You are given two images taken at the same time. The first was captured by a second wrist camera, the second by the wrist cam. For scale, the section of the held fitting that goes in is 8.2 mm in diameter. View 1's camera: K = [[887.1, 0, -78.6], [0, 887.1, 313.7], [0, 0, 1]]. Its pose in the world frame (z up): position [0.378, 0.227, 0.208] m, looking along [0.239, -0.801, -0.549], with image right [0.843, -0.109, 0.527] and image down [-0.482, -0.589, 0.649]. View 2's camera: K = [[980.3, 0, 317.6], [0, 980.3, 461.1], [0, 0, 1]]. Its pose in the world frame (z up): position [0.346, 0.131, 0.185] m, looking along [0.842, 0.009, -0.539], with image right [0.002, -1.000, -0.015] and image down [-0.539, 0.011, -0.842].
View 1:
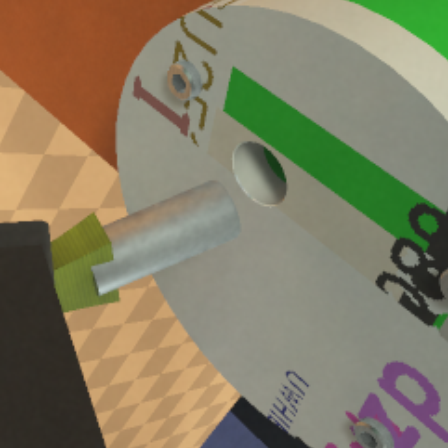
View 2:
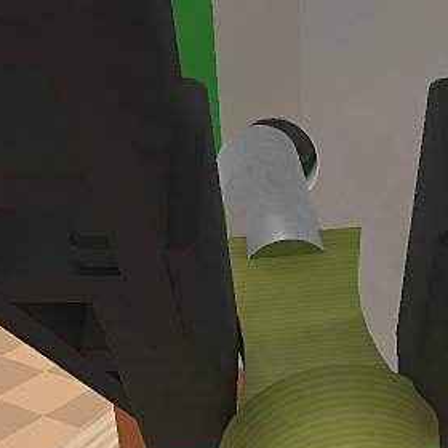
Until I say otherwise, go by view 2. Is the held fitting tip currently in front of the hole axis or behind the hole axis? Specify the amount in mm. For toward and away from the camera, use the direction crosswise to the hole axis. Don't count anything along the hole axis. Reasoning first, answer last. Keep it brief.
View 2: tip at (257, 161), hole at (274, 163)
View 1: tip at (225, 208), hole at (258, 174)
Let g be the gap along the axis, d the offset away from view 2's camera, and s the offset to the right in view 2
s ≈ -1.8 mm
In view 2 it looks 0.1 mm out along the axis: 0.27 g + 0.96 d + 0.03 s = 0.1
In view 1 it looks 5.5 mm out along the axis: 0.81 g + 0.19 d + 0.55 s = 5.5
Solving: g = 8.5 mm, d = -2.2 mm
Answer: in front, 2.2 mm

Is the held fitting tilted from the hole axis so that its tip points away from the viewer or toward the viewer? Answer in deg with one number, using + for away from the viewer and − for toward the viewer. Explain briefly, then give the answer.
Tip at (257, 161)
30 mm back along its center line: (307, 358)
If it were straight, that would be at (235, 274)
The difference has a component of 77.8 px away from the viewer
At about 11.89 px/mm, that's 77.8 / 11.89 = 6.5 mm
Its back end leans asin(6.5 / 30) = 13° that way, so its tip points toward the viewer
Answer: -13

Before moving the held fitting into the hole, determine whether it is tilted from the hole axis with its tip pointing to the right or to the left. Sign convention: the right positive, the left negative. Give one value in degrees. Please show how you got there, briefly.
Tip at (257, 161)
30 mm back along its center line: (307, 358)
If it were straight, that would be at (235, 274)
The difference has a component of 86.0 px to the right
At about 12.96 px/mm, that's 86.0 / 12.96 = 6.6 mm
Its back end leans asin(6.6 / 30) = 13° that way, so its tip points to the left
Answer: -13
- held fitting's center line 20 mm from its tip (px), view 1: (82, 268)
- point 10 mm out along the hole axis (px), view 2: (270, 191)
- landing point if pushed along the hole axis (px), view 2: (261, 138)
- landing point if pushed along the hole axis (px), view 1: (275, 178)
